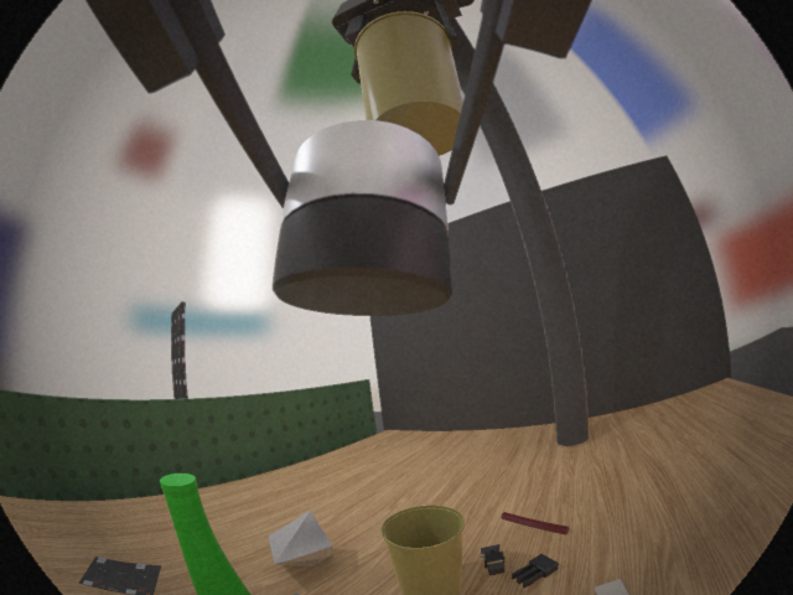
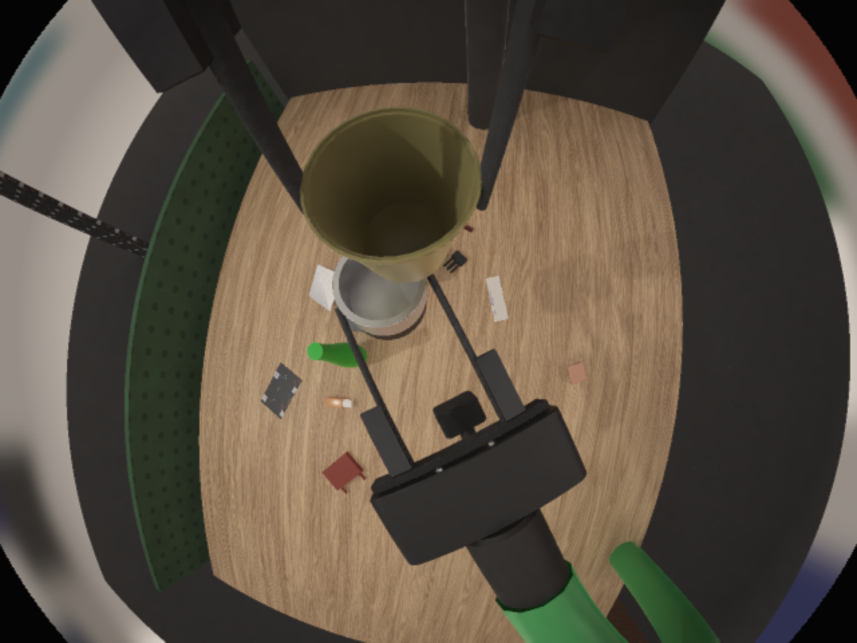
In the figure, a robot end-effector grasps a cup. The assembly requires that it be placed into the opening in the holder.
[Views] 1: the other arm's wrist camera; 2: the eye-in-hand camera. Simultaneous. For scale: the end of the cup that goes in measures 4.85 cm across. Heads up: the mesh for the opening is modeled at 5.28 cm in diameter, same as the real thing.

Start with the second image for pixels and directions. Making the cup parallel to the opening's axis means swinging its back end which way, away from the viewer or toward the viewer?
Away
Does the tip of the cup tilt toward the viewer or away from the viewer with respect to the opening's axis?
Away
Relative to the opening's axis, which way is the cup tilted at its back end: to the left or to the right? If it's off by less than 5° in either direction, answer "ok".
ok
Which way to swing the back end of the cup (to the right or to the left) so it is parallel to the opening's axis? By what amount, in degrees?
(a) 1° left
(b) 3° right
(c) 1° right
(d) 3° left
b
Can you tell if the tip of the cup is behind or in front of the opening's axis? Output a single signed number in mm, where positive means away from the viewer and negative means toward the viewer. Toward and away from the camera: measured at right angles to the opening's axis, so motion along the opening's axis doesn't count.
7.1
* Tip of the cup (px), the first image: (418, 134)
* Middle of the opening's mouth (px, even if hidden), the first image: (367, 174)
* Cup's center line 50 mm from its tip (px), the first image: (407, 72)
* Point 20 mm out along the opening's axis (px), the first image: (369, 142)
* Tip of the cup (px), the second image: (405, 240)
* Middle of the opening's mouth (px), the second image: (378, 279)
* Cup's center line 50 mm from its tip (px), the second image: (396, 204)
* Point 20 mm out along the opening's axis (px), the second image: (373, 268)
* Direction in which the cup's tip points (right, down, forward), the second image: [0.00, 0.03, 1.00]
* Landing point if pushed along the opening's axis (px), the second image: (408, 260)
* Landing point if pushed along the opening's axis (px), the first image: (421, 179)
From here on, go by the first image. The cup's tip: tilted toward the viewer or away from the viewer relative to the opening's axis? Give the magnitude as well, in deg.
Away, 9°
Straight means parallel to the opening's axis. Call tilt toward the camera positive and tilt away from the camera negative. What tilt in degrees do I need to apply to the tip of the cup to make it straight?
+9°
